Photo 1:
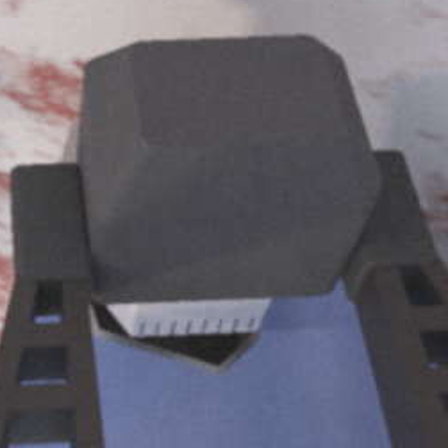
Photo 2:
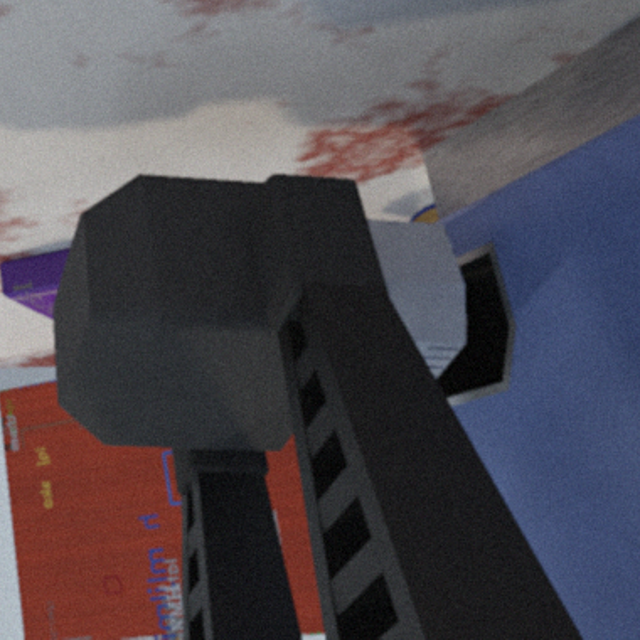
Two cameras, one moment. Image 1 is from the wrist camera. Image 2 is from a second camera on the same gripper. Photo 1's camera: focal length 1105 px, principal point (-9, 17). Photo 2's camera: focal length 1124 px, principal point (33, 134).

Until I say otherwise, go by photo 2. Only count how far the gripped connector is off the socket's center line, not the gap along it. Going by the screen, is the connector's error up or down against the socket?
The error is up on the screen.
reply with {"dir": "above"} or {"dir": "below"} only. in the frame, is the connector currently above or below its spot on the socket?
{"dir": "above"}
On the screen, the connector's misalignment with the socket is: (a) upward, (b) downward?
(a) upward
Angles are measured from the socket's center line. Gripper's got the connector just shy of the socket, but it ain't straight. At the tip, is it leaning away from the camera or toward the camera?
Toward
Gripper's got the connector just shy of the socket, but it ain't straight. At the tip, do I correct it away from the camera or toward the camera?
Away
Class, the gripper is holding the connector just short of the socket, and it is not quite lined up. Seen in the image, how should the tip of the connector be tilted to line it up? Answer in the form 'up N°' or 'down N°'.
up 6°
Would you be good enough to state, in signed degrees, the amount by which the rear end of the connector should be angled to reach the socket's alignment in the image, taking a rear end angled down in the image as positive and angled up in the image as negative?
+6°
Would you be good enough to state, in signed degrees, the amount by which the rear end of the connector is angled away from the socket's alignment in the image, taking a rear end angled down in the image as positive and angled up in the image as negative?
-6°
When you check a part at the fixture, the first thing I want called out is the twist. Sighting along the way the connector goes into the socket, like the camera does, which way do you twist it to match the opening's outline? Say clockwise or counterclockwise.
clockwise
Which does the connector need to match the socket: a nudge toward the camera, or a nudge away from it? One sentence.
It needs a nudge away from the camera.
